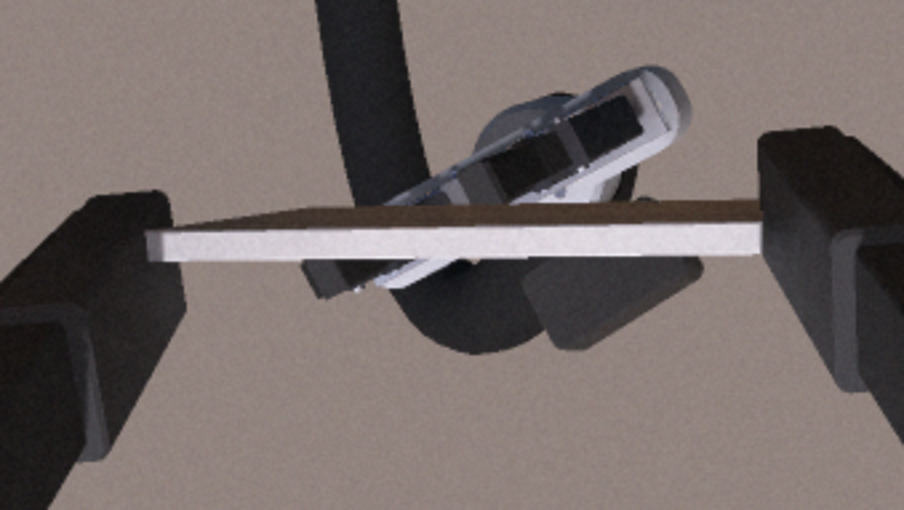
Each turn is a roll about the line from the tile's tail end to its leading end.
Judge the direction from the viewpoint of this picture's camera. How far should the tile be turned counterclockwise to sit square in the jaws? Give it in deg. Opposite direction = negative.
4

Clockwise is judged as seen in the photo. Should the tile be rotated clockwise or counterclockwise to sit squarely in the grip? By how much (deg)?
counterclockwise, 4 deg

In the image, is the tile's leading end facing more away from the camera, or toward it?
away
